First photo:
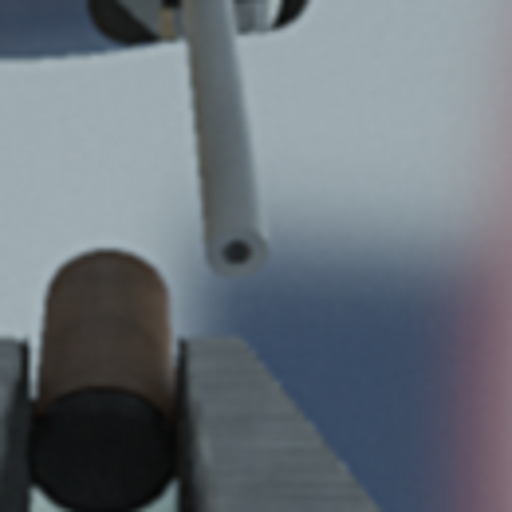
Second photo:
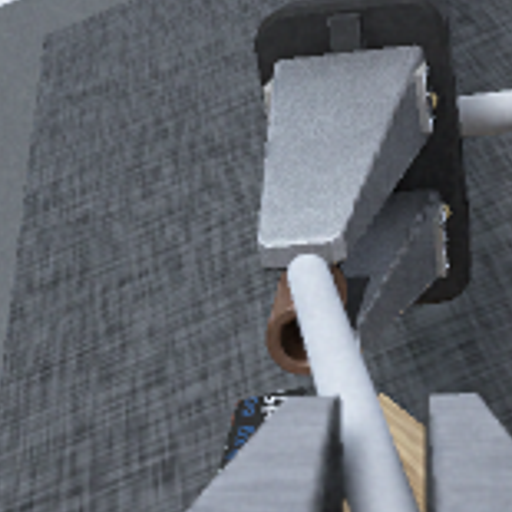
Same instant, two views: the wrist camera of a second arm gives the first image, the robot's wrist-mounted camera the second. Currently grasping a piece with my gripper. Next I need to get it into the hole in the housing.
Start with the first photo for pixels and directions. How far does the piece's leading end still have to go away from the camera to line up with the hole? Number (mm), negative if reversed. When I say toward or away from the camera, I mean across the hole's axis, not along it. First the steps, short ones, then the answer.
The first photo: tip at (237, 252), hole at (107, 302)
The second photo: tip at (308, 274), hole at (304, 341)
Let g be the gap along the axis, d the offset away from the first photo's camera, and s the offset to the right in the first photo
s ≈ 15.3 mm
In the first photo it looks 6.4 mm out along the axis: 0.5 g - 0.86 d + 0.09 s = 6.4
In the second photo it looks -1.2 mm across the axis (right is positive): -0.97 d - 0.24 s = -1.2
Solving: g = 5.7 mm, d = -2.5 mm
Answer: +2.5

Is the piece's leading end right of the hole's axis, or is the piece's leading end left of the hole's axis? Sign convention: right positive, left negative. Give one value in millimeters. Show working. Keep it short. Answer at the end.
Tip at (237, 252), hole at (107, 302)
Gap along the axis ≈ 5.7 mm
Pushed straight in, it lands at (240, 275)
Its miss has a component of 134.0 px right
Scale that way ≈ 8.73 px/mm
Offset = 134.0 / 8.73 = 15.3 mm
Answer: +15.3

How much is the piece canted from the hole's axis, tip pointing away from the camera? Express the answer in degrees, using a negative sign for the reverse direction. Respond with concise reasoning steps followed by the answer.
Tip at (237, 252)
50 mm back along its center line: (212, 48)
If it were straight, that would be at (214, 98)
The difference has a component of 52.2 px toward the camera
At about 6.43 px/mm, that's 52.2 / 6.43 = 8.1 mm
Its back end leans asin(8.1 / 50) = 9° that way, so its tip points away from the camera
Answer: +9

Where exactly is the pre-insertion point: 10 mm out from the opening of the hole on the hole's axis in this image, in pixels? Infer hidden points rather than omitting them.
(109, 262)

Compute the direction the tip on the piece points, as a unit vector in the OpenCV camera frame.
[0.01, 0.64, -0.77]

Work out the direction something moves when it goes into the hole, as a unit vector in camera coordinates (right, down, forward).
[0.00, 0.50, -0.86]

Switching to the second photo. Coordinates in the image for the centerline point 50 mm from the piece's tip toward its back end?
(345, 390)

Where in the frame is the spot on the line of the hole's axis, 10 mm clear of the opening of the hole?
(300, 362)

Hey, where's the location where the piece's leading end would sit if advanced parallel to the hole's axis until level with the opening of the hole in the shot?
(310, 264)
